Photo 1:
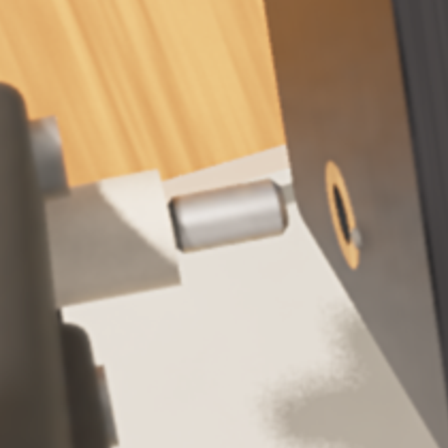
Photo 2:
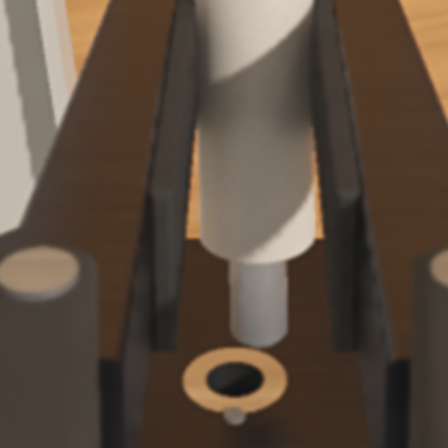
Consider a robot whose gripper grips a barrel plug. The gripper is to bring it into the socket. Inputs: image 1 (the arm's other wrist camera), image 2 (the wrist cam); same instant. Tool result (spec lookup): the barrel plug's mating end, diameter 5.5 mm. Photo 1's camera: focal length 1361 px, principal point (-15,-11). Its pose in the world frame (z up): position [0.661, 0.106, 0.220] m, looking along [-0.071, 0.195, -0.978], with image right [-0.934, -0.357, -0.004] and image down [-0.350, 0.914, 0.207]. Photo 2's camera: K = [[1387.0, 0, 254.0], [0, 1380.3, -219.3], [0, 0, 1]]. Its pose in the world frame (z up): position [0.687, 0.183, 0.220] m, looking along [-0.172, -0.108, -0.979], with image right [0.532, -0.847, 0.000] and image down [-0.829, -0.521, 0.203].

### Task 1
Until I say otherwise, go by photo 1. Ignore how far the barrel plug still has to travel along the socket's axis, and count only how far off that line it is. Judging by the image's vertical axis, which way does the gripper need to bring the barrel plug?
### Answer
Down
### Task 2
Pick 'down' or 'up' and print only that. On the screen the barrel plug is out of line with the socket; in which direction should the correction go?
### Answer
down
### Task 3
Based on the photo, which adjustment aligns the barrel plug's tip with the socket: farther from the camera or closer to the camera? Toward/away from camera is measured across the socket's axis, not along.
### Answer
farther
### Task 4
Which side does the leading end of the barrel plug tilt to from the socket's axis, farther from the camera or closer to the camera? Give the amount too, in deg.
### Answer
closer, 1.5°
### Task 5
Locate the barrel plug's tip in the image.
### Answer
(284,205)
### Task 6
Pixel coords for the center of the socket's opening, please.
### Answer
(342,214)
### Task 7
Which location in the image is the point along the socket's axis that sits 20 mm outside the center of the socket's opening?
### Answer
(135,252)
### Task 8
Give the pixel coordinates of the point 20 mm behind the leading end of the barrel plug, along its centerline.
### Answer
(76,244)
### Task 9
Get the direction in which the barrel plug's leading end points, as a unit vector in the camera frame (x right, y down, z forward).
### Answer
[0.98, -0.20, -0.07]
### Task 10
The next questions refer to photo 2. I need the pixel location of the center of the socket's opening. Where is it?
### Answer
(234,379)
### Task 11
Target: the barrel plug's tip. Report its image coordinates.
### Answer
(259,336)
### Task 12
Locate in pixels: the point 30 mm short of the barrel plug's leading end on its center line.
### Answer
(254,47)
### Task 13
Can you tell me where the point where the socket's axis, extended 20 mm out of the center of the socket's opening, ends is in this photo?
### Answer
(234,195)
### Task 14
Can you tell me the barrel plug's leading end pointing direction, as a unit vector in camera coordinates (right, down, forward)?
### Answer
[0.02, 0.98, 0.18]
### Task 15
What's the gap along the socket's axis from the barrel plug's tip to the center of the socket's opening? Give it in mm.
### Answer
5.4 mm
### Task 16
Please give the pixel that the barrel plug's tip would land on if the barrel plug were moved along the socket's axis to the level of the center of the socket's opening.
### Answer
(259,385)
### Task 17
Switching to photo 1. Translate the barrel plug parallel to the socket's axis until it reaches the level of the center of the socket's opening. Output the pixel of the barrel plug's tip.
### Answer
(341,194)
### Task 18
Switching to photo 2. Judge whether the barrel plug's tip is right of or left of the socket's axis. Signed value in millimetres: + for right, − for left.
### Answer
2.4
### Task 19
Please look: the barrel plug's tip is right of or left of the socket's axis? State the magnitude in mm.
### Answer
right, 2.4 mm
